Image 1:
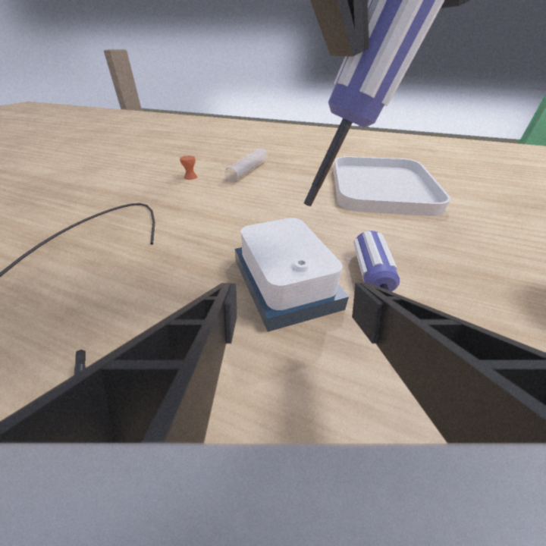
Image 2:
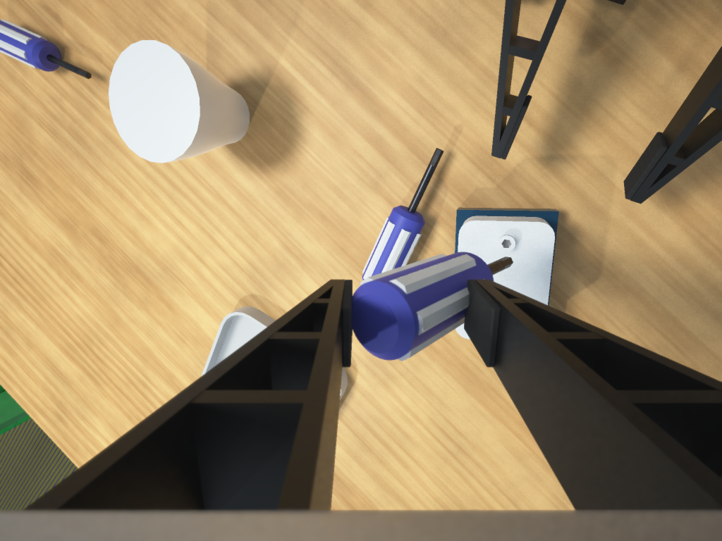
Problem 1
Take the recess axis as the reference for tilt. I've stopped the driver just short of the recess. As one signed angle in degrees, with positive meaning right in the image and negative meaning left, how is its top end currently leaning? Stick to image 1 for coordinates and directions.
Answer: 19°
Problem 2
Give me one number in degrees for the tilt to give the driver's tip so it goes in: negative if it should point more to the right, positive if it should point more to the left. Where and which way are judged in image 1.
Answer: -19°
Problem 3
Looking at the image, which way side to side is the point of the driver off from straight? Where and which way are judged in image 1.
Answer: Left
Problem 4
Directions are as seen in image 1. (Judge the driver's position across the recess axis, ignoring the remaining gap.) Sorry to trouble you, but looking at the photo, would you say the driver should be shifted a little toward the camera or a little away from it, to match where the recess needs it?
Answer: toward
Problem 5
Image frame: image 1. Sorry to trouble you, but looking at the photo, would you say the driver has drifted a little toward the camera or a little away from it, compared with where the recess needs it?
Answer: away
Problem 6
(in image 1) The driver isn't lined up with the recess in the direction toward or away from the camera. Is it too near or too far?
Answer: Too far
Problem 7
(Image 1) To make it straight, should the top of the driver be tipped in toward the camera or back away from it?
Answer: It should be tipped 10 degrees in toward the camera.
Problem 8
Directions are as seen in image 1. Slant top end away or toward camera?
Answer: toward
